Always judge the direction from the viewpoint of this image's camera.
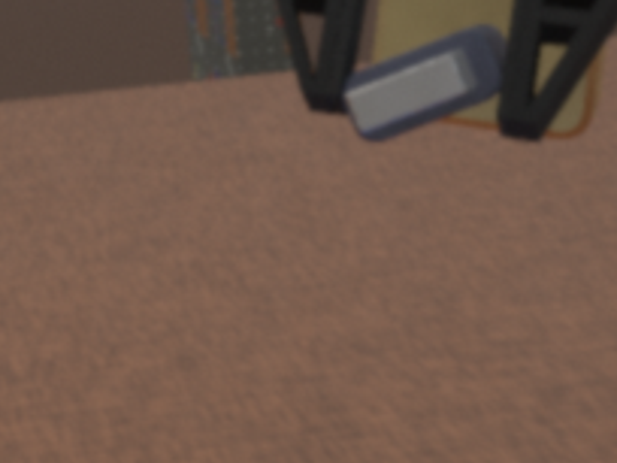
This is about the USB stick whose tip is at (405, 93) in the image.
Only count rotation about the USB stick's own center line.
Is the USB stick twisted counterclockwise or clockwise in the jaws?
counterclockwise
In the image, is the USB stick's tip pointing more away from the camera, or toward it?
toward
